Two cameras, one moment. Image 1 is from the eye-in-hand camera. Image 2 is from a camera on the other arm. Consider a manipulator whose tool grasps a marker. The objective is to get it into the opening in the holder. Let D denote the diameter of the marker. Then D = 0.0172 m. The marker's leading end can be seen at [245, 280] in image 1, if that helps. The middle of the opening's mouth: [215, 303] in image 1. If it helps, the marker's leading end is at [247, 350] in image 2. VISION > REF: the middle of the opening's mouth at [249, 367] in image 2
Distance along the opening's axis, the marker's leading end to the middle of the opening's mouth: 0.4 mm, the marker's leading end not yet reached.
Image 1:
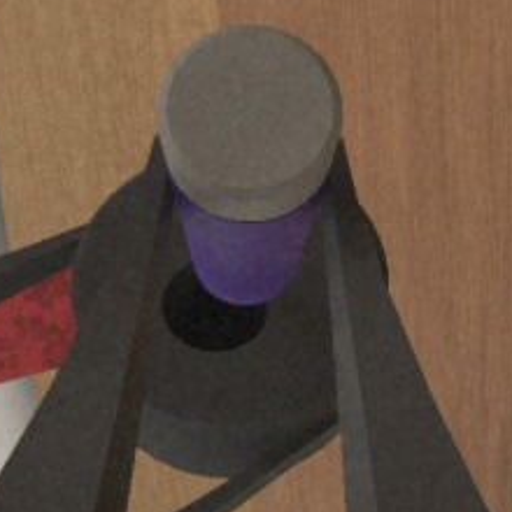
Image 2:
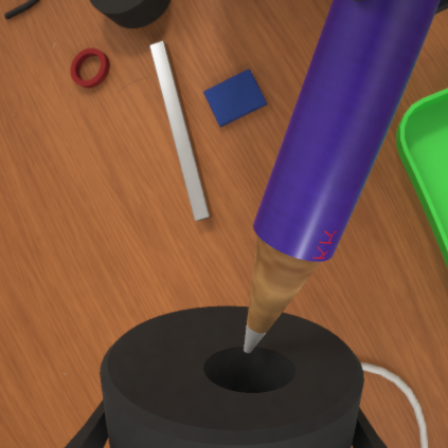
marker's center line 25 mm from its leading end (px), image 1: [245, 259]
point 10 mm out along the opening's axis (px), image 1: [214, 279]
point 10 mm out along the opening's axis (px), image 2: [251, 327]
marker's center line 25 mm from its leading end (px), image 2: [284, 261]
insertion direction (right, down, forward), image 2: [-0.02, 0.92, 0.38]
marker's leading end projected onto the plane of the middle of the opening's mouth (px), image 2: [247, 352]
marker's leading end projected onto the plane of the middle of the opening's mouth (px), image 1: [245, 281]
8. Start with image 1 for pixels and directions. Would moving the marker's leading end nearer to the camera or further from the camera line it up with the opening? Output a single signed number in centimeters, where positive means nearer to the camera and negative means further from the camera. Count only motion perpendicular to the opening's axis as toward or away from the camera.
+0.46
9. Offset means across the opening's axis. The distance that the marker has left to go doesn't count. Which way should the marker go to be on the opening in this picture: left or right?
left
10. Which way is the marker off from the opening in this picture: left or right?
right
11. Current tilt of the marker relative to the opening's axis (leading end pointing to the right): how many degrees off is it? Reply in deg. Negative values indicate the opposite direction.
0
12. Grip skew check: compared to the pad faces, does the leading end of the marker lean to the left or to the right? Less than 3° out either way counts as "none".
none
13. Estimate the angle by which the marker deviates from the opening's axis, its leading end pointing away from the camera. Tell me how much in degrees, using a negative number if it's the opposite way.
+20
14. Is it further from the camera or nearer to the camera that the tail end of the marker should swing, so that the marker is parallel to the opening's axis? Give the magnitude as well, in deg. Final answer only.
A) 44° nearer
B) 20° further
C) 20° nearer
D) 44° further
B
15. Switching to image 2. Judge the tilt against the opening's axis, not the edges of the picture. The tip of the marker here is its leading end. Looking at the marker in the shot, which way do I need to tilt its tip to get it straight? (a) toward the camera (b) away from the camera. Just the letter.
a
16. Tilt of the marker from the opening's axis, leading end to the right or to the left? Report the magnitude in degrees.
16° left
